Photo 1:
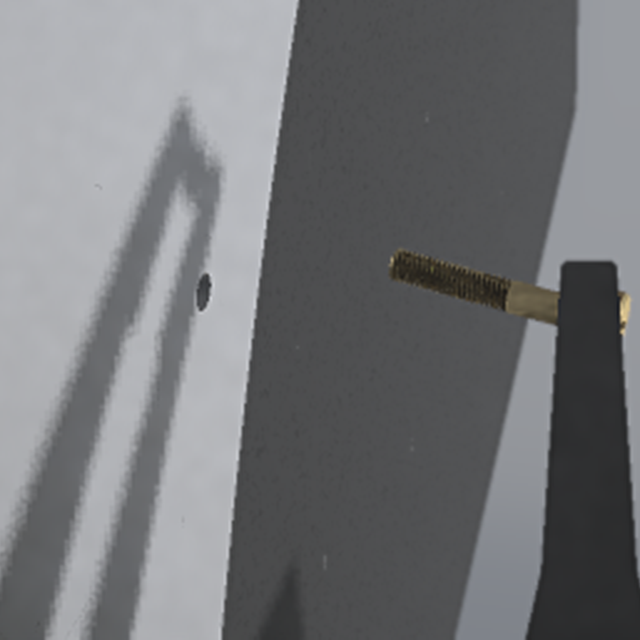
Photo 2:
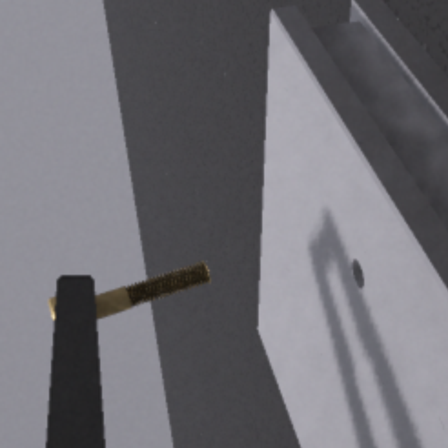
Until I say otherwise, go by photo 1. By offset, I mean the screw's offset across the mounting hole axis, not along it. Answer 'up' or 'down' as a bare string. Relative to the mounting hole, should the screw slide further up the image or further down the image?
down
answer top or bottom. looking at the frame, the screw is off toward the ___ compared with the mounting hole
top
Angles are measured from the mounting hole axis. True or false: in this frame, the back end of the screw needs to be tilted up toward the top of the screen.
True
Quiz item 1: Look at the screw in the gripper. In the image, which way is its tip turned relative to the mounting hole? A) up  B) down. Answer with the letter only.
A
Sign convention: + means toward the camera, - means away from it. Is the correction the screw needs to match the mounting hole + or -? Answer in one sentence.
The correction is -.
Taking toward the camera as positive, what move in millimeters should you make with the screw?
-1.8 mm
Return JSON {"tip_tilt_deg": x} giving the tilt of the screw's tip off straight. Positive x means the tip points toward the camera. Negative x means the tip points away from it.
{"tip_tilt_deg": -5}
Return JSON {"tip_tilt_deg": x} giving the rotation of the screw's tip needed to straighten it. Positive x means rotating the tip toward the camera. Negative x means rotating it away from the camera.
{"tip_tilt_deg": 5}
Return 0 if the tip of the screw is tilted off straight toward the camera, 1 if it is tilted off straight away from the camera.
1
